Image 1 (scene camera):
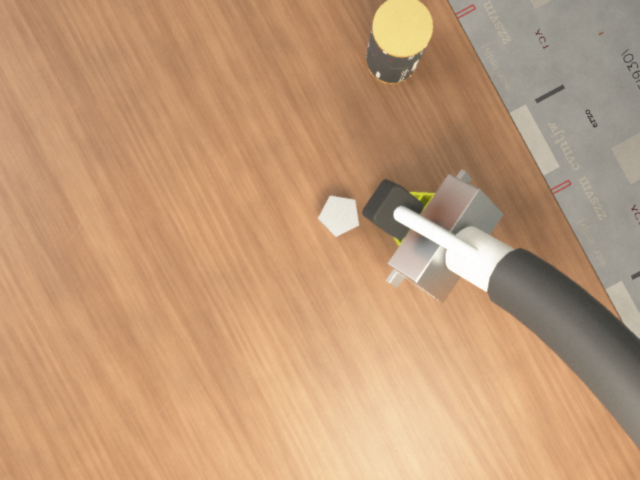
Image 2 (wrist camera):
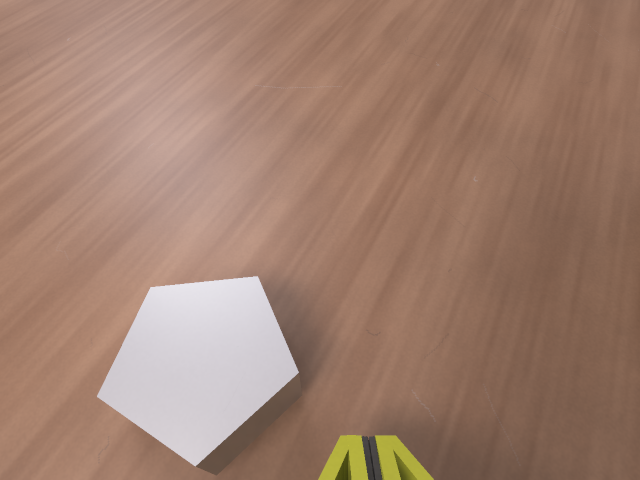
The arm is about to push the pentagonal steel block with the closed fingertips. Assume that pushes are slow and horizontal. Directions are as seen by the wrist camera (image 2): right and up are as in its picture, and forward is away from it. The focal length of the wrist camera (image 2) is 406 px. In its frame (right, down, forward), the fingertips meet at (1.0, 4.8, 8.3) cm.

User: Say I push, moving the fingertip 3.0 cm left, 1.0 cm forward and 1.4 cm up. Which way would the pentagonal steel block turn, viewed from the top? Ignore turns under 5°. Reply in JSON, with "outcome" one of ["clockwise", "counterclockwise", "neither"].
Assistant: {"outcome": "neither"}
